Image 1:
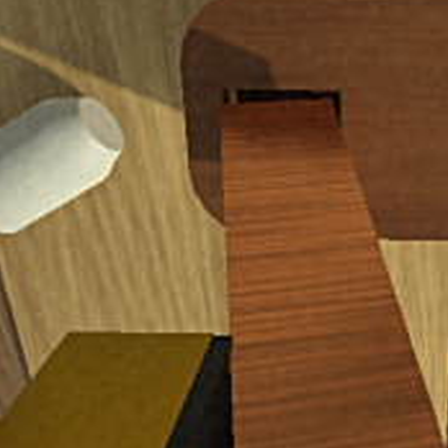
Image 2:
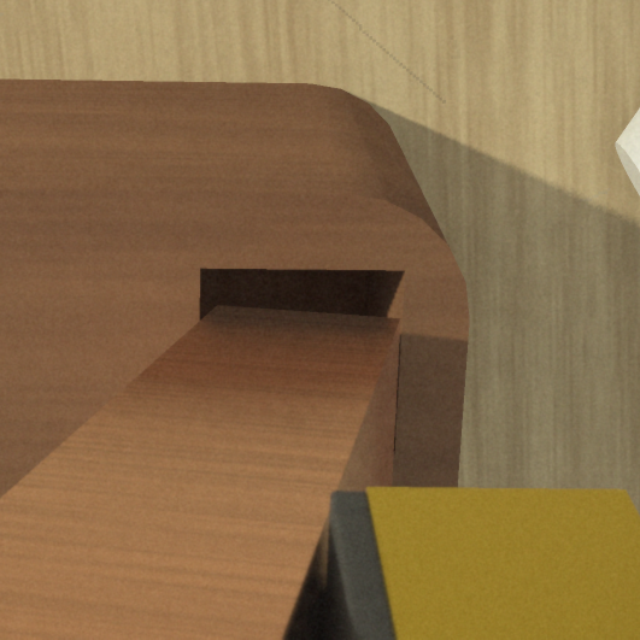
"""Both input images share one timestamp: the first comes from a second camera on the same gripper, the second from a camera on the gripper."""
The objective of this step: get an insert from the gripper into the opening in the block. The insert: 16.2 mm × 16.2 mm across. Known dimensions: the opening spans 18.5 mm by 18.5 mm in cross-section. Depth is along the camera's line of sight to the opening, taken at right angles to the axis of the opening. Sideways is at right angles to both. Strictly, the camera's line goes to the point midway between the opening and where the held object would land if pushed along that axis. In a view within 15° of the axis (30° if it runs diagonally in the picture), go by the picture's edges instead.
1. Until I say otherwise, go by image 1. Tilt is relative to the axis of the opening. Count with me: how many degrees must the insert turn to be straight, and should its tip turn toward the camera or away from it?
6 degrees, away from the camera.

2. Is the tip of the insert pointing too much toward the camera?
Yes

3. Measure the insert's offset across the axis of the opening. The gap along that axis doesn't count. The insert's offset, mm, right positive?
-0.7 mm

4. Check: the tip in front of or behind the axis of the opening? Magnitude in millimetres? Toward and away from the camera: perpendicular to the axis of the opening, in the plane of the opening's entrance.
1.1 mm in front
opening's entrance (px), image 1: [283, 145]
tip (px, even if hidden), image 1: [278, 147]
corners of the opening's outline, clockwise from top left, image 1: [222, 88], [341, 90], [342, 199], [228, 198]
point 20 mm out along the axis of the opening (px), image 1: [264, 190]
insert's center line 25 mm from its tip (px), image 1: [294, 243]
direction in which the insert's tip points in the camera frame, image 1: [-0.23, -0.51, 0.83]
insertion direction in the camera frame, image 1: [-0.03, -0.34, 0.94]
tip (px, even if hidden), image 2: [304, 400]
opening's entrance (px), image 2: [299, 363]
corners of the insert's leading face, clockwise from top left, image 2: [225, 311], [393, 323], [385, 490], [218, 475]
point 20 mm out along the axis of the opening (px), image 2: [315, 470]
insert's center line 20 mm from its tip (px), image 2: [268, 465]
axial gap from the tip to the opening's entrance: 4.9 mm
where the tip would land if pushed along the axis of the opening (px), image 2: [301, 377]
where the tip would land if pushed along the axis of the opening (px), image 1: [282, 138]

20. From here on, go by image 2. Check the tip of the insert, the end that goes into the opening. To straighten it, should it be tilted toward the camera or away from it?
Toward the camera

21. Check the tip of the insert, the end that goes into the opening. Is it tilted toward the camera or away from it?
Away from it

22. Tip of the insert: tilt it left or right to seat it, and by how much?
Left by 10°

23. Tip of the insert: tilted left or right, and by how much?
Right by 10°
